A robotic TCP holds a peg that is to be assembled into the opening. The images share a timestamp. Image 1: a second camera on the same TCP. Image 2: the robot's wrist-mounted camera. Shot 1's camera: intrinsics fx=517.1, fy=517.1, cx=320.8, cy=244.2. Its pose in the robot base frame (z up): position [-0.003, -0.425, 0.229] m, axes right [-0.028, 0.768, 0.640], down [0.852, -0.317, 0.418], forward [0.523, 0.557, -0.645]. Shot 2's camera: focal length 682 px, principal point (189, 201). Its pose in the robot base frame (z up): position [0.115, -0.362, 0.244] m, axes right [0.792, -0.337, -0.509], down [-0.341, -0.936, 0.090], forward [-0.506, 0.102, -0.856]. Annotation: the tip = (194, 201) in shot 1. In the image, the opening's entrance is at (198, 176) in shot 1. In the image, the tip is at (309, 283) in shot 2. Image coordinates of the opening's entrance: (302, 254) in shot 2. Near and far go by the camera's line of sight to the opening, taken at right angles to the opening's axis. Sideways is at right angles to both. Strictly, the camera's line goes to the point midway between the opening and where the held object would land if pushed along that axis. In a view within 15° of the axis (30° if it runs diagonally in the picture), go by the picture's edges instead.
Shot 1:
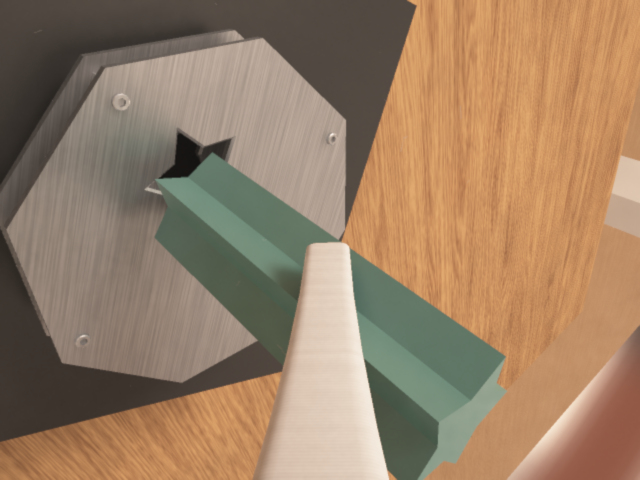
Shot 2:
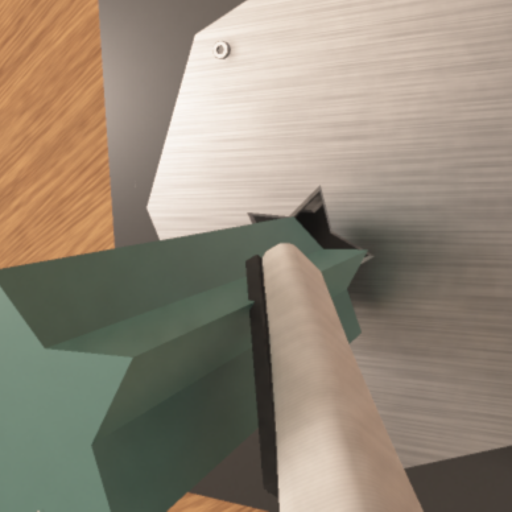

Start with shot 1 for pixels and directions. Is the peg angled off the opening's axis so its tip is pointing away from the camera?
no
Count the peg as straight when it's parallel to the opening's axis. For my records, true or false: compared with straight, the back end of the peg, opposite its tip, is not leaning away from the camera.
False
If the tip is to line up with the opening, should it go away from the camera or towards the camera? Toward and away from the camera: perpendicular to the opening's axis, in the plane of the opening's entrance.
away
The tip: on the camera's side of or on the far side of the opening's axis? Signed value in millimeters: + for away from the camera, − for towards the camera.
-1.9
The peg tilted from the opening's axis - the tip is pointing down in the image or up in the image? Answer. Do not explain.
up
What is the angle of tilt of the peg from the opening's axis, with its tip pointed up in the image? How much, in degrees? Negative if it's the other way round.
+2
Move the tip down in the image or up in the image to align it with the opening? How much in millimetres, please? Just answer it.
up, 6.1 mm
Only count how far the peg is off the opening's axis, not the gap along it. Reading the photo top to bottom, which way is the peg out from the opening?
Toward the bottom
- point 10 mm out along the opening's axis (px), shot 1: (216, 188)
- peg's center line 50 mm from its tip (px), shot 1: (320, 305)
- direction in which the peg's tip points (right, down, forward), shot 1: [-0.66, -0.48, 0.59]
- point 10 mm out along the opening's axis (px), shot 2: (283, 262)
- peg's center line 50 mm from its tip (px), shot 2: (199, 336)
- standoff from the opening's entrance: 8.2 mm
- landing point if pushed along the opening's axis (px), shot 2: (322, 276)
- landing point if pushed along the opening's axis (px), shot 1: (180, 190)
